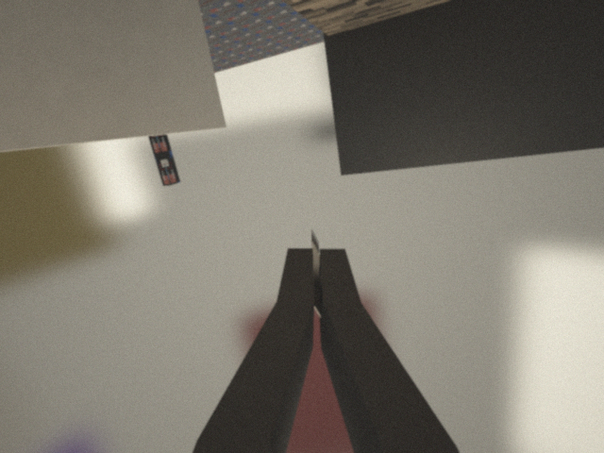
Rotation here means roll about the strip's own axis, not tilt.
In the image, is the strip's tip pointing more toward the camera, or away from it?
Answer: away
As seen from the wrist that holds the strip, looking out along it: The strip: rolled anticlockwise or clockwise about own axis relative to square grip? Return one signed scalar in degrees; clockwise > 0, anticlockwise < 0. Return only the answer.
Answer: -25
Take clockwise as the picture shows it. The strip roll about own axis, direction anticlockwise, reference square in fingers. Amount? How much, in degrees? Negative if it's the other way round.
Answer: 25
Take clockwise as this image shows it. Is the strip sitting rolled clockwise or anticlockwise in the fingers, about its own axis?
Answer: anticlockwise
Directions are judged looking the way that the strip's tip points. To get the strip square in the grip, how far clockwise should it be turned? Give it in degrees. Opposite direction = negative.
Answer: 25
